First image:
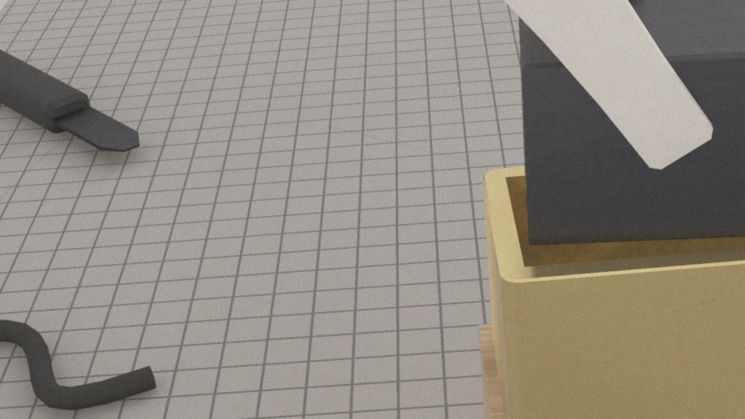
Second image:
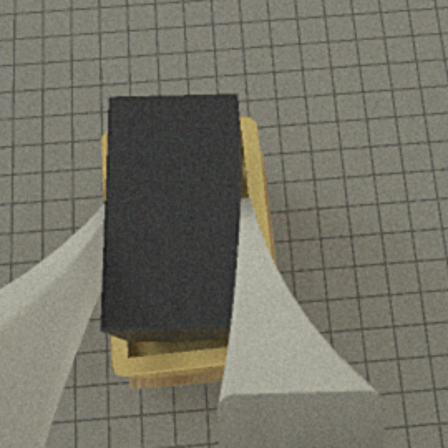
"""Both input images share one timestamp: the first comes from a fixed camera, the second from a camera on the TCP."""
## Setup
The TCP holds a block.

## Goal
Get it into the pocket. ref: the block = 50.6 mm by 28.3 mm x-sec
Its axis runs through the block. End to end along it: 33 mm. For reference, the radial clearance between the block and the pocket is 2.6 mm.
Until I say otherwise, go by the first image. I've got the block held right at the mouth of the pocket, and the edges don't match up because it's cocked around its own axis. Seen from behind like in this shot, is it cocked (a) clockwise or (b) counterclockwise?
a
